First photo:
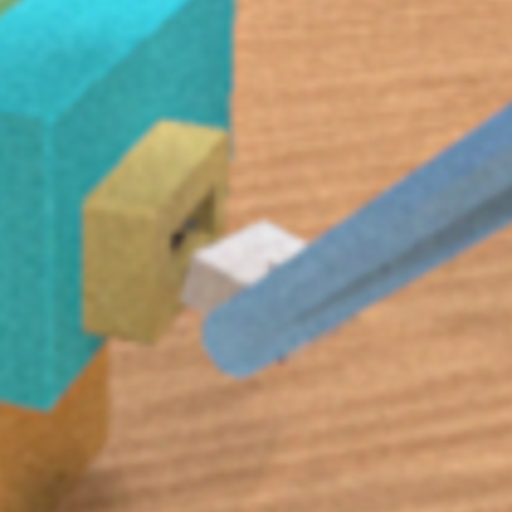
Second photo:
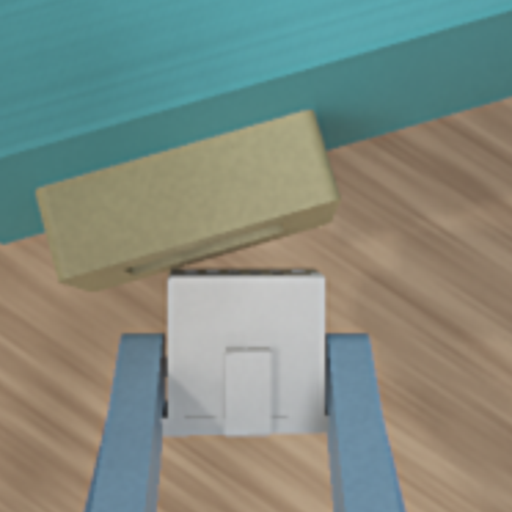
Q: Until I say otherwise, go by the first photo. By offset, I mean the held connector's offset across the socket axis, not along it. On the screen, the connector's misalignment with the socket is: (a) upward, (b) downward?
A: (b) downward
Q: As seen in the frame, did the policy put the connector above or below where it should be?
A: Below
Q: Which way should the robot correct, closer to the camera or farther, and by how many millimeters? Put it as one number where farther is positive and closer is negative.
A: -5.2 mm
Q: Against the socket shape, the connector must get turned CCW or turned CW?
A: CCW
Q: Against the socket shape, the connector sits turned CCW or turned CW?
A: CW
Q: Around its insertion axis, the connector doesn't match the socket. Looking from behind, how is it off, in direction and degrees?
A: Clockwise by 4°
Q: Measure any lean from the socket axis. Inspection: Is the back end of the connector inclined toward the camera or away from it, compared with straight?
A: The back end is inclined 10° toward the camera.
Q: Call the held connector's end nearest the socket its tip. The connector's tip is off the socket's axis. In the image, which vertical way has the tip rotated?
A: Up
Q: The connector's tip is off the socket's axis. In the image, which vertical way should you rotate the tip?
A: Down
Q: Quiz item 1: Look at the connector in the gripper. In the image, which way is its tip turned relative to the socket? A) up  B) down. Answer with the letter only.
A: A
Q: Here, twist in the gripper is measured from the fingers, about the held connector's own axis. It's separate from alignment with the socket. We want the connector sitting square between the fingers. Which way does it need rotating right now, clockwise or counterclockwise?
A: It needs rotating counterclockwise, by 4°.
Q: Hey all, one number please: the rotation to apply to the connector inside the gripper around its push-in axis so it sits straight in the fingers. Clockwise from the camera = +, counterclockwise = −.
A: -4°
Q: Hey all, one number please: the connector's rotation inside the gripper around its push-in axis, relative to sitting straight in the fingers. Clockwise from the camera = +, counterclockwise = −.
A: 4°
